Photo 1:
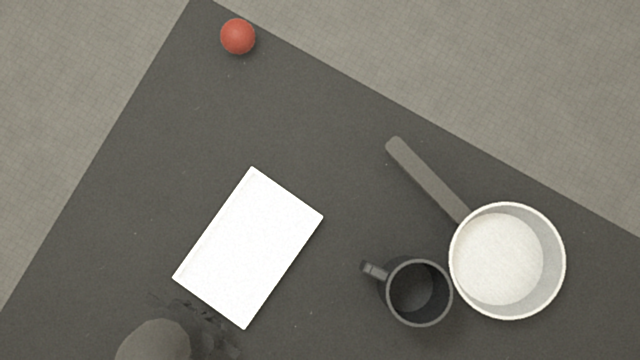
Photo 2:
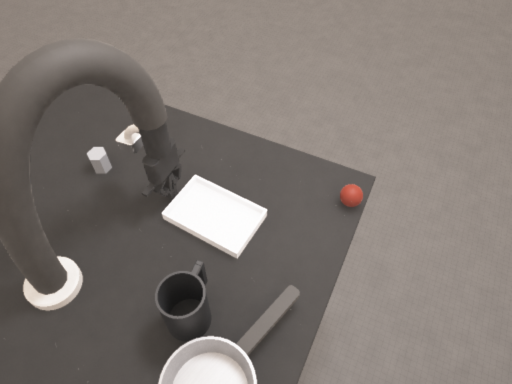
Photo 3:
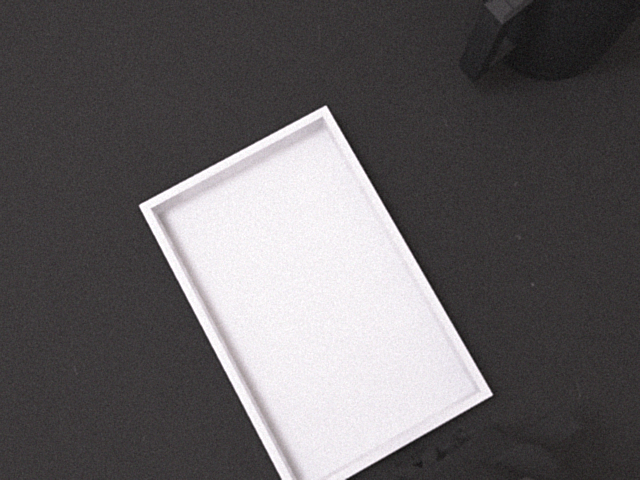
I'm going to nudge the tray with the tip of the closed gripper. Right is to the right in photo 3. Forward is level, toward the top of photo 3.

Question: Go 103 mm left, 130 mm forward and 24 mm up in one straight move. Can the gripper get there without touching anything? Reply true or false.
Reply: false
